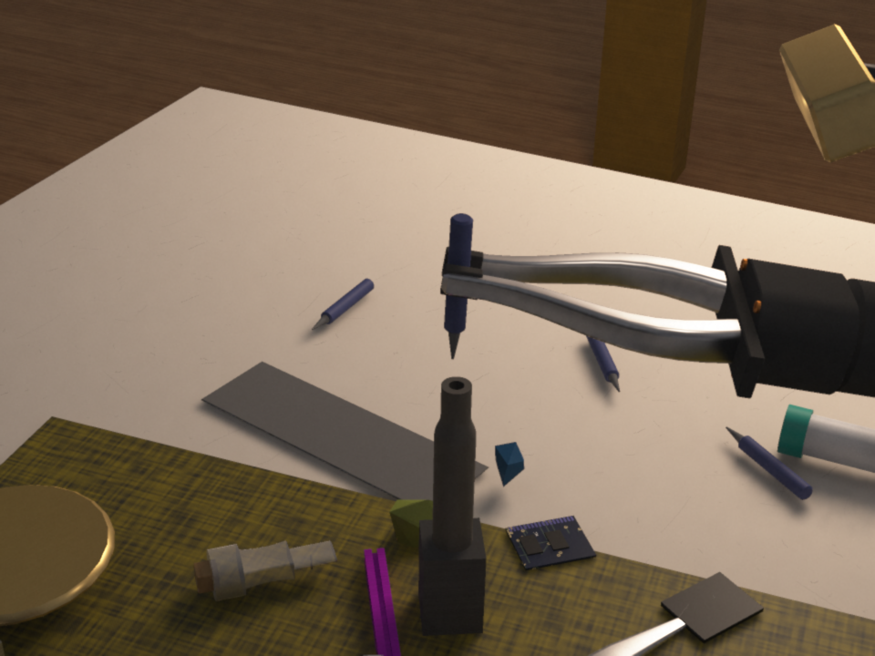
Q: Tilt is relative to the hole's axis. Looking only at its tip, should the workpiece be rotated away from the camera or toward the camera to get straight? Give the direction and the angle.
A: Toward the camera, 2°
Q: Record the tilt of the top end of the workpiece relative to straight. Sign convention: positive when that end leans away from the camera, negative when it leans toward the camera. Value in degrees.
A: -2°
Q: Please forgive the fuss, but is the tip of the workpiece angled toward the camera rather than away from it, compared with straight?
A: No
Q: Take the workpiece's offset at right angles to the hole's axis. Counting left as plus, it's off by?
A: 2 mm
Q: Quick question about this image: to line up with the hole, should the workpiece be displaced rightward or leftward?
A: It should be displaced rightward.
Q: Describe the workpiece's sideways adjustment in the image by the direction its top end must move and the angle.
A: Left, 2°
